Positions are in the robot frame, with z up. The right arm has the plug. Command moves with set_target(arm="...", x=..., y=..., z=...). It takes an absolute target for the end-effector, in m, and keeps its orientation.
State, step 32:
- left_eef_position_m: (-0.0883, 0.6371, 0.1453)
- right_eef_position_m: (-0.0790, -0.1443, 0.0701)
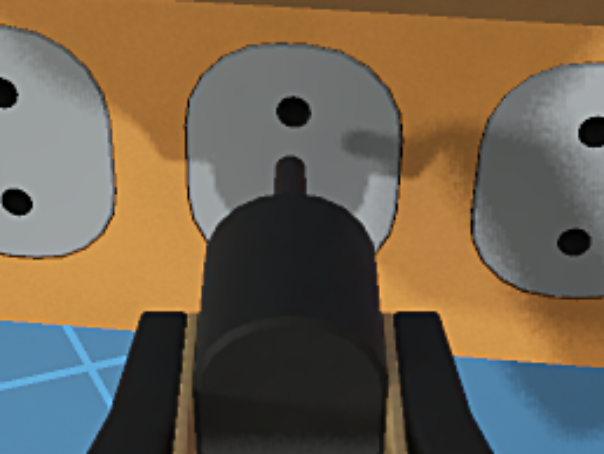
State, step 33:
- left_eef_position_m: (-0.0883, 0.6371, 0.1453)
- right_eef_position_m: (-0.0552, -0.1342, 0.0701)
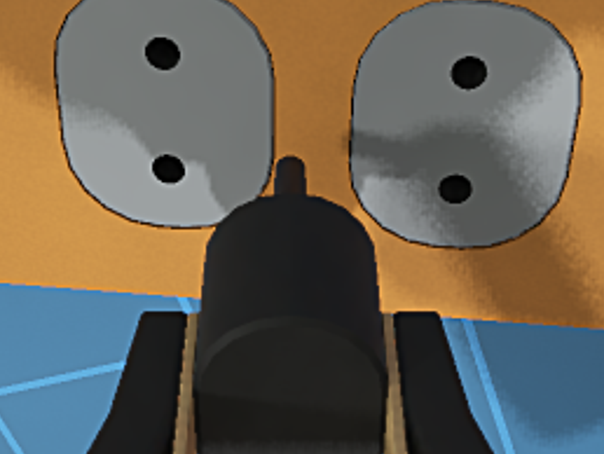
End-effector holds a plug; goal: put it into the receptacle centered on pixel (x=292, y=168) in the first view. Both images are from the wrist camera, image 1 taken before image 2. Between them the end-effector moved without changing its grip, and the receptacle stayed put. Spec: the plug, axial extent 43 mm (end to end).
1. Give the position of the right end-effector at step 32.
(-0.0790, -0.1443, 0.0701)
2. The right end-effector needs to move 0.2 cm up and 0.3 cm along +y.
set_target(arm="right", x=-0.0552, y=-0.1312, z=0.0721)
